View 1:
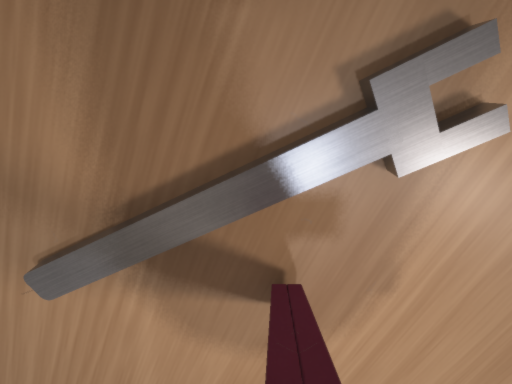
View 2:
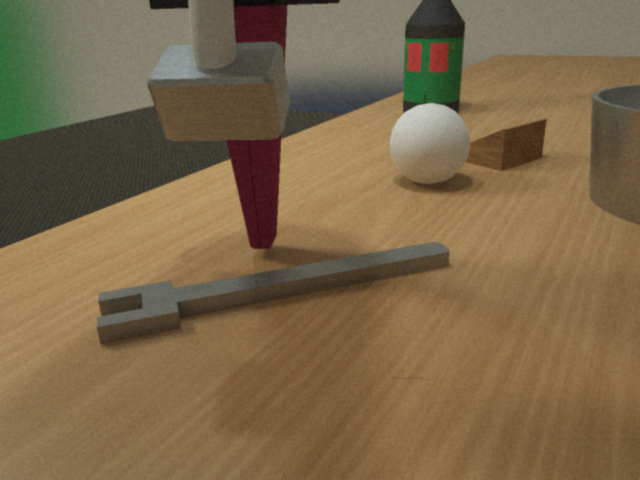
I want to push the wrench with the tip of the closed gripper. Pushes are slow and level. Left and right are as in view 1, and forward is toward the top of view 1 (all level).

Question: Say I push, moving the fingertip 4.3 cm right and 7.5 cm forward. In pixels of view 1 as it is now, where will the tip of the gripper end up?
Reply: (446, 96)

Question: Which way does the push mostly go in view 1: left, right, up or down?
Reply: up

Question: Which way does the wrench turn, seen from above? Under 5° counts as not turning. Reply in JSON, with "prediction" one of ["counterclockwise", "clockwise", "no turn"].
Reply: {"prediction": "counterclockwise"}
